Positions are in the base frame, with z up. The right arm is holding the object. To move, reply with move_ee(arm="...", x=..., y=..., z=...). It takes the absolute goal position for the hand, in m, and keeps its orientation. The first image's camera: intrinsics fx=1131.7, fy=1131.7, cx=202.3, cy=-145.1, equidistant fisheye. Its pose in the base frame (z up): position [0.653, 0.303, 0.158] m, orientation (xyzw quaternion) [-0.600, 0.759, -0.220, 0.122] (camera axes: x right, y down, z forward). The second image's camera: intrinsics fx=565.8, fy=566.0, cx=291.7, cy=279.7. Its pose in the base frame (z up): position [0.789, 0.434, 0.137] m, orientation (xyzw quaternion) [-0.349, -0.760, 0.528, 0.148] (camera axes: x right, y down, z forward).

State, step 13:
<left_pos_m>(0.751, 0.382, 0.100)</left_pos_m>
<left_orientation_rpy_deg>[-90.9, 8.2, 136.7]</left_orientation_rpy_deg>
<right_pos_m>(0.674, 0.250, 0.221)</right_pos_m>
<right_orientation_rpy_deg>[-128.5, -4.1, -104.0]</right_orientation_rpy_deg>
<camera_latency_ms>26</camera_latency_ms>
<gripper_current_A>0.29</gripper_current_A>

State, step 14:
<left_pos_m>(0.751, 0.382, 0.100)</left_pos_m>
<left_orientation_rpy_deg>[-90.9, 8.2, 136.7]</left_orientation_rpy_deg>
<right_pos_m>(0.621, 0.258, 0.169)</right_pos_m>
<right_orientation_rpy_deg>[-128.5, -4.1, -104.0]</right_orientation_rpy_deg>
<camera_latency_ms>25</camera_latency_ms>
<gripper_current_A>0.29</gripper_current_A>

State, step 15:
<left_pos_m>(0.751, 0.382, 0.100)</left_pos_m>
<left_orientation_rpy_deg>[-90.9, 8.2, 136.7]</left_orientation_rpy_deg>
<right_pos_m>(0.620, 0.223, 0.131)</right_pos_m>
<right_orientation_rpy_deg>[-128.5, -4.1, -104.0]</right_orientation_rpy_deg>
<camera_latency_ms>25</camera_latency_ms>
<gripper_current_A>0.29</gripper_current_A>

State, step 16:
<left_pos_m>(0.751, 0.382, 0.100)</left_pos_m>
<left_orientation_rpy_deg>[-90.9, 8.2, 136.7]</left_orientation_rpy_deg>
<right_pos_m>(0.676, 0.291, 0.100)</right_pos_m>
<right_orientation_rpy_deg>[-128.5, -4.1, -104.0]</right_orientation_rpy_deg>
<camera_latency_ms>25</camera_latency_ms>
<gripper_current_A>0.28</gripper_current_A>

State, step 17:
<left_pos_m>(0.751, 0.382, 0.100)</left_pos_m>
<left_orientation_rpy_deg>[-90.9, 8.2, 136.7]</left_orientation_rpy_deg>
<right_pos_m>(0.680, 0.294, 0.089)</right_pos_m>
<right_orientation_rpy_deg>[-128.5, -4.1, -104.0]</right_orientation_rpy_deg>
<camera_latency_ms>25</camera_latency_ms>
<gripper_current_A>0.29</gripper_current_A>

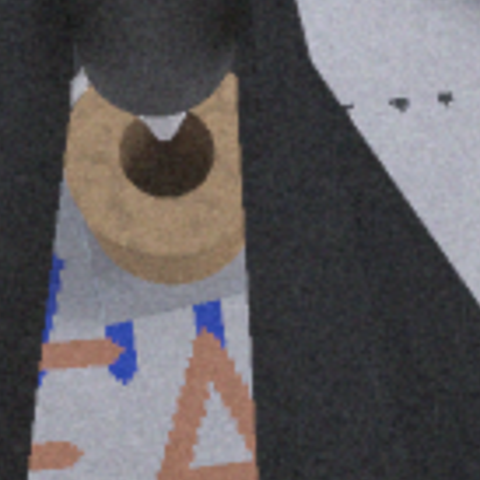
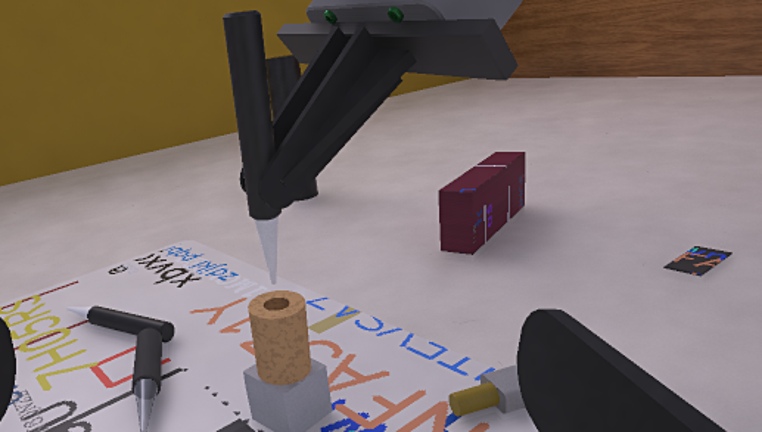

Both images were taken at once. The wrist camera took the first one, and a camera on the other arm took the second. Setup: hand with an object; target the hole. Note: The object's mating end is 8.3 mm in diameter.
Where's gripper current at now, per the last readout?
0.29 A

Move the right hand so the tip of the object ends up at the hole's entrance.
move_ee(arm="right", x=0.680, y=0.293, z=0.081)
